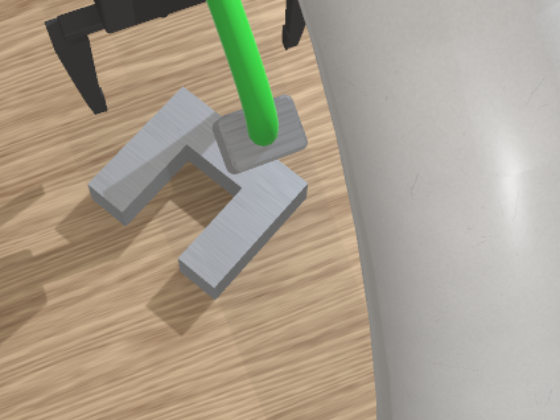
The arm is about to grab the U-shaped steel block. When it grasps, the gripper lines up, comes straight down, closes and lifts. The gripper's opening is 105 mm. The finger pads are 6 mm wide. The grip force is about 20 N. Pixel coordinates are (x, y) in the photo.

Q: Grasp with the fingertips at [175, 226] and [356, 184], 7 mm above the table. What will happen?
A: It's held firmly, and lifts cleanly.
